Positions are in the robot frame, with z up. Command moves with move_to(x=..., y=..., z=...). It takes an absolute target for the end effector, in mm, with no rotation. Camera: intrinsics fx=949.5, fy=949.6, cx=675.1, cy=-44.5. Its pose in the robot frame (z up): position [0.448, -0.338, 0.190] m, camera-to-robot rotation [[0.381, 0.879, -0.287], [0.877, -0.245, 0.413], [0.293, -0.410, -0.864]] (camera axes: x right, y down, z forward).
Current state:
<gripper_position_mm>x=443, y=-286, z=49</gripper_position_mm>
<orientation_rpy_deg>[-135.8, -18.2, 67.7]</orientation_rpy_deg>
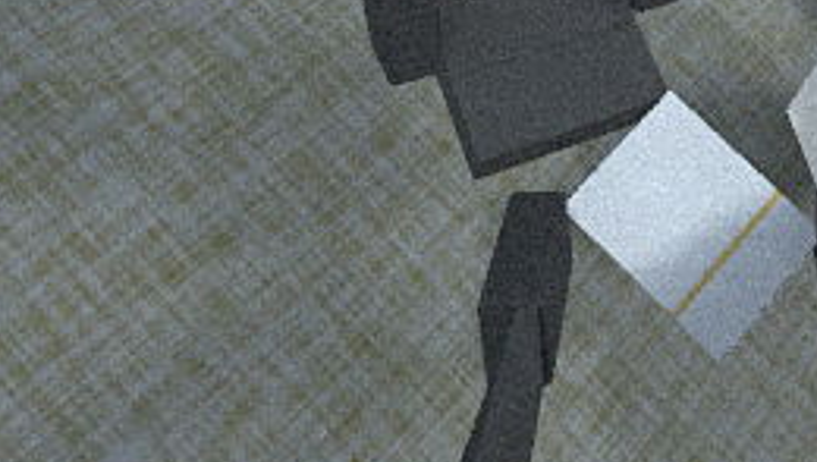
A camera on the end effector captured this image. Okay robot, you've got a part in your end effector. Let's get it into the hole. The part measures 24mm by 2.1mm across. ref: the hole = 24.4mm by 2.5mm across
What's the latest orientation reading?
[-135.8, -18.2, 67.7]

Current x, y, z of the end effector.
x=443, y=-286, z=49

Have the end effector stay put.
move_to(x=443, y=-286, z=49)
